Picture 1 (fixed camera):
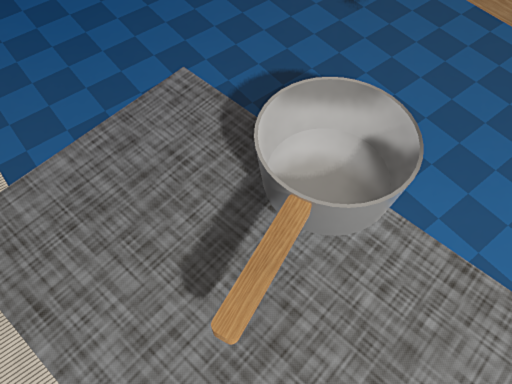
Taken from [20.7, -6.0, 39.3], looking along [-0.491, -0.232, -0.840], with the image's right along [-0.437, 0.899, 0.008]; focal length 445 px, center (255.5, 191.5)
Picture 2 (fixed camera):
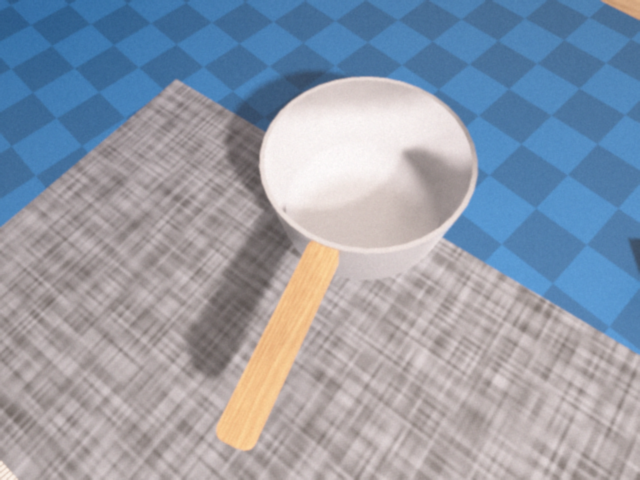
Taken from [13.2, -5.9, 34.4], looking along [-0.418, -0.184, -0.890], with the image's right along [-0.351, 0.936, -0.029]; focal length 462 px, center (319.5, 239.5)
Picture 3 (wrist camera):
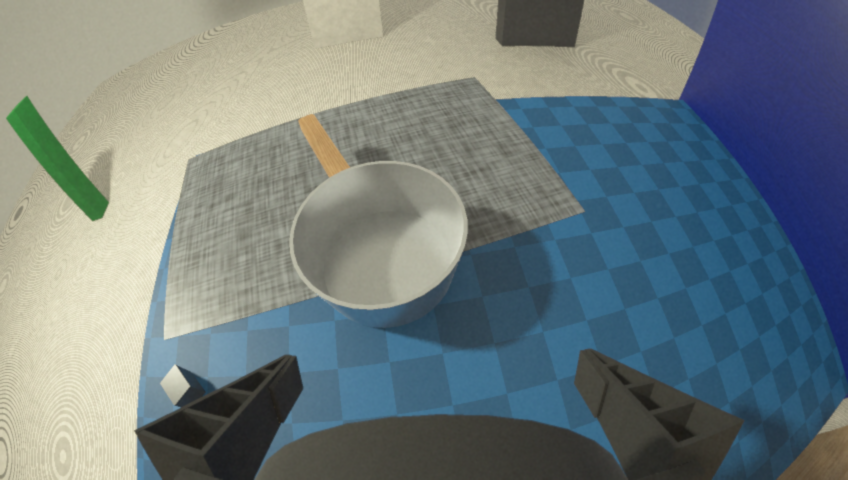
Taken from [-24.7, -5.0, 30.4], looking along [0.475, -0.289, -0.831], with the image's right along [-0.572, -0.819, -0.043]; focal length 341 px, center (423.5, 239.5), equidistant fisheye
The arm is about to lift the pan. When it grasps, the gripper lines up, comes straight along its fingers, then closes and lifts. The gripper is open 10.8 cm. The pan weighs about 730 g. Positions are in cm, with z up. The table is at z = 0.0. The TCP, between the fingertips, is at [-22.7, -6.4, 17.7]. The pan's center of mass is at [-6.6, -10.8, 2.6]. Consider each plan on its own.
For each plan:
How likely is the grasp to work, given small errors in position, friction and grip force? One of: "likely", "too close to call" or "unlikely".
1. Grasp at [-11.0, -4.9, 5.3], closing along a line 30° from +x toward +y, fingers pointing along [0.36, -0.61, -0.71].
unlikely
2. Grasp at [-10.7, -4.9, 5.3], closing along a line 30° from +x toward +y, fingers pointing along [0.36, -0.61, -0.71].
unlikely
